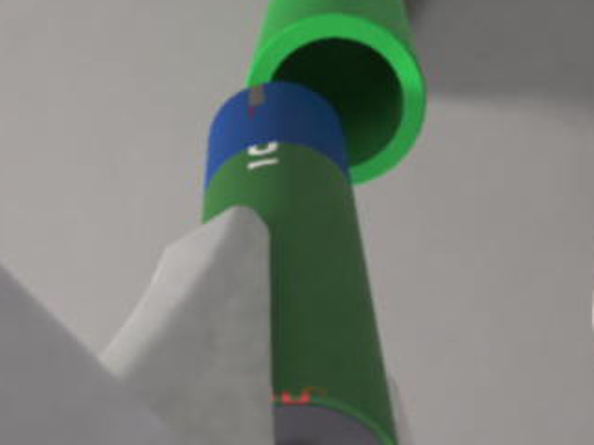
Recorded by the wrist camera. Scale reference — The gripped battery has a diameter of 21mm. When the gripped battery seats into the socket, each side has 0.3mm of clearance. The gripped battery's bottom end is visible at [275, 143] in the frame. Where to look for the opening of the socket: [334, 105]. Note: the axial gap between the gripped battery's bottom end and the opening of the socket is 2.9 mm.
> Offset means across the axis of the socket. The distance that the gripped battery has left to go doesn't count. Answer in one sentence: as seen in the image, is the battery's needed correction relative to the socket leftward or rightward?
Its needed correction is rightward.

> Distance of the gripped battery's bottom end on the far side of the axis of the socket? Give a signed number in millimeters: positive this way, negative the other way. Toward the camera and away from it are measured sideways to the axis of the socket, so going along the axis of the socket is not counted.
+6.0

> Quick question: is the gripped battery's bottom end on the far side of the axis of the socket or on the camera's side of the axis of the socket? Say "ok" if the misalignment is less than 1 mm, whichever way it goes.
far side

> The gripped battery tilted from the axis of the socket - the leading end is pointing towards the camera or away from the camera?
towards

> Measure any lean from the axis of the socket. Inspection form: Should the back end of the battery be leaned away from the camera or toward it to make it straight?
The back end should be leaned 6.2° toward the camera.

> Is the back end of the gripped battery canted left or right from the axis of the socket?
right

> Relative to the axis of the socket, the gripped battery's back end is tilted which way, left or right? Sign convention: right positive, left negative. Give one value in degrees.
+5.1

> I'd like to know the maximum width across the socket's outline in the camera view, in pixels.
139

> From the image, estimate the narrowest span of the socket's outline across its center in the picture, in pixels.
132

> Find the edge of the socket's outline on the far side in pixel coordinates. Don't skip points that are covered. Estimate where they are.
[327, 169]

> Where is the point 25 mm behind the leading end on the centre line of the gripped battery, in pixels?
[279, 228]

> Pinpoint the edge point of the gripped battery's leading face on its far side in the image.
[270, 201]

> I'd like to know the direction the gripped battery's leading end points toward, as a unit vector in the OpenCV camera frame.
[-0.01, -0.52, 0.85]

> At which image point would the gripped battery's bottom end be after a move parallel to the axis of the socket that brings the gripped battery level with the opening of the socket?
[276, 136]

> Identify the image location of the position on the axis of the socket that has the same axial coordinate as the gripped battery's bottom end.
[334, 111]
